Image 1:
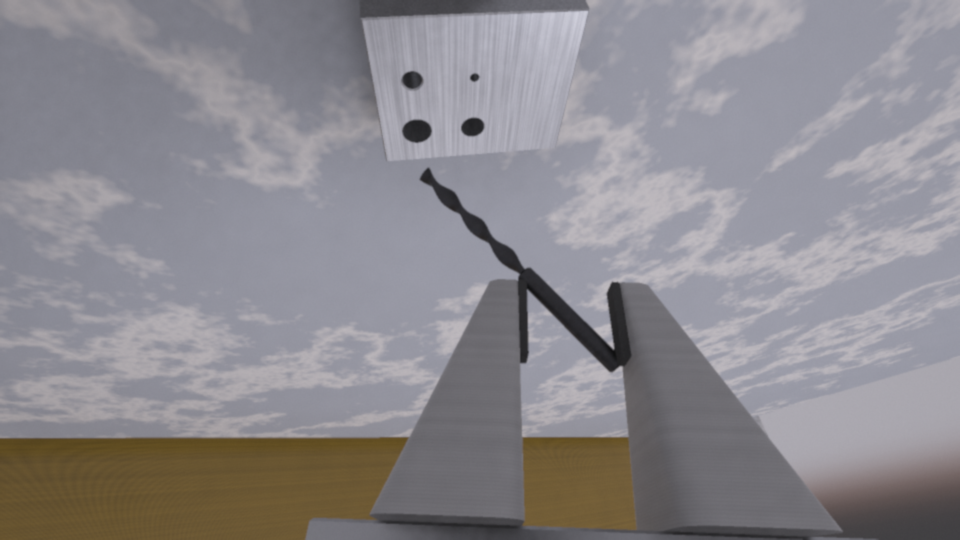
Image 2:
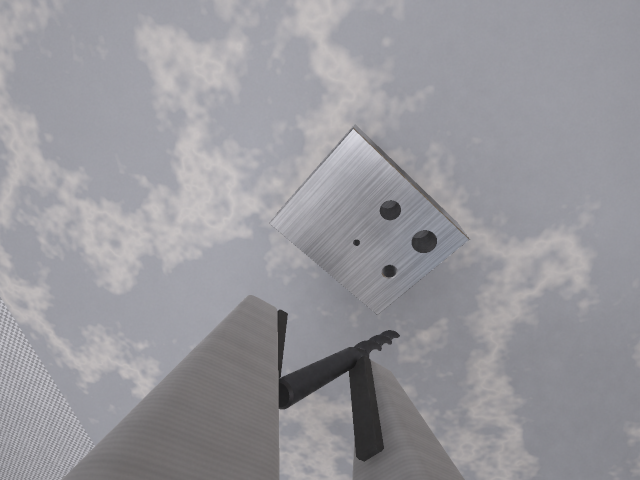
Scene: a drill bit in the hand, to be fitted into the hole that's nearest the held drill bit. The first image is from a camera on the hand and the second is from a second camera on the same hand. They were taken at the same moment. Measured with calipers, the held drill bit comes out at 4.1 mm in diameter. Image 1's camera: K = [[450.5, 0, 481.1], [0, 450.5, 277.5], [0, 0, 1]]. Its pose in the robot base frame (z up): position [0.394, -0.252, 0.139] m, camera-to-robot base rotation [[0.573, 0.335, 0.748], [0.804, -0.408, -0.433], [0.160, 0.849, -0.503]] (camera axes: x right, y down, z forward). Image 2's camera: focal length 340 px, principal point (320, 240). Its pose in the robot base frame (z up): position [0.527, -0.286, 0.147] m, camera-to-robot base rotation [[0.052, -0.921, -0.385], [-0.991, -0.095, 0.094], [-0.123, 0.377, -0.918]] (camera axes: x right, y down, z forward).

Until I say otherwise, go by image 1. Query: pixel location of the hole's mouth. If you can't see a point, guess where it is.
(412, 81)
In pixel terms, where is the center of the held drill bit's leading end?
(424, 173)
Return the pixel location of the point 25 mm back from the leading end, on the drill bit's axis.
(492, 242)
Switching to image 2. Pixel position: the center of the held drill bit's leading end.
(393, 334)
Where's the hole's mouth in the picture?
(389, 271)
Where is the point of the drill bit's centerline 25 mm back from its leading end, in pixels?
(367, 348)
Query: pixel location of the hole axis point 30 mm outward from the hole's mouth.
(395, 313)
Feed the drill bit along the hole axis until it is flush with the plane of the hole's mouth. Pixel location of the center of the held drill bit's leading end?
(386, 274)
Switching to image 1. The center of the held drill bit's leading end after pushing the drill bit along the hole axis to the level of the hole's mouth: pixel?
(411, 75)
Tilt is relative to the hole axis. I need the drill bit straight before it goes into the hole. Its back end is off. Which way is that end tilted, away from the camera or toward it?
Away from the camera.
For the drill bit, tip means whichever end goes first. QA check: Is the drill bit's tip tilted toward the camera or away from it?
The tip is tilted 9° toward the camera.
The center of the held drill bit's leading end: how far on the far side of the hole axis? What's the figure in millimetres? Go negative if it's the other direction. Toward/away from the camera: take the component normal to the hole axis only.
-1.9
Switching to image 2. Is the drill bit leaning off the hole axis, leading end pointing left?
no
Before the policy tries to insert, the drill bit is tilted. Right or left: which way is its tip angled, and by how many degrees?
Right, 15 degrees
